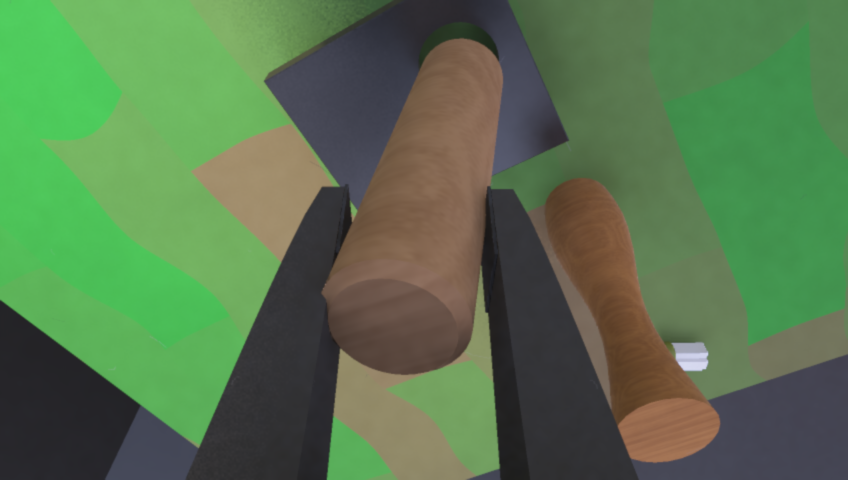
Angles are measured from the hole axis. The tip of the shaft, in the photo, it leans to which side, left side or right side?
right
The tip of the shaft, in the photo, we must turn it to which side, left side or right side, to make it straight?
left
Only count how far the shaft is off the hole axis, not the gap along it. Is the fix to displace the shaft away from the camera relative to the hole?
No
